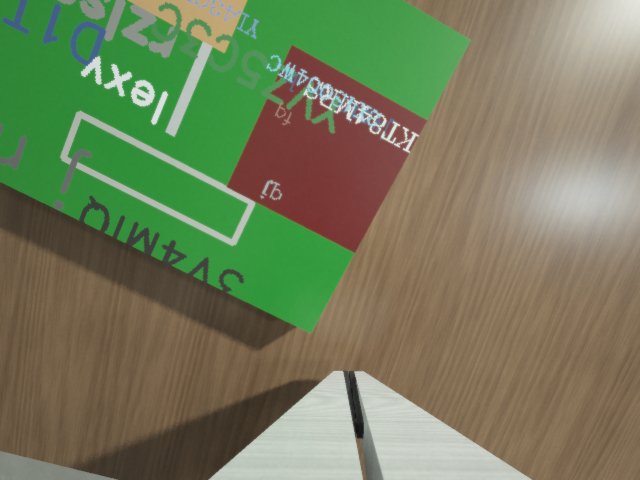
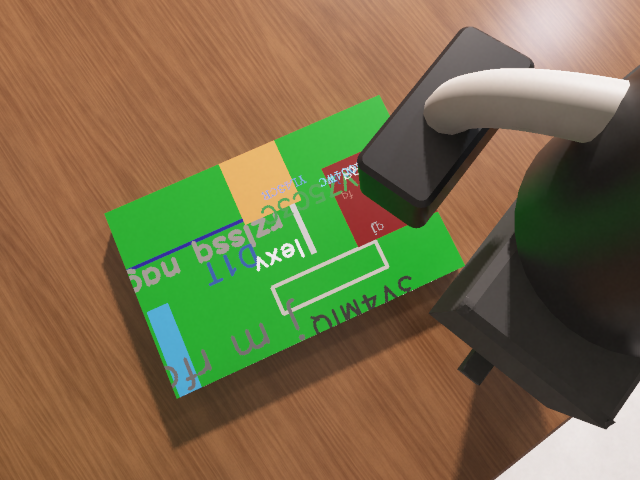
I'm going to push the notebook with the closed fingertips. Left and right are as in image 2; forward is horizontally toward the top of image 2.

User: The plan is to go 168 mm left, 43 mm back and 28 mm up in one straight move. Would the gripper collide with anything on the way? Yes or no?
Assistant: No
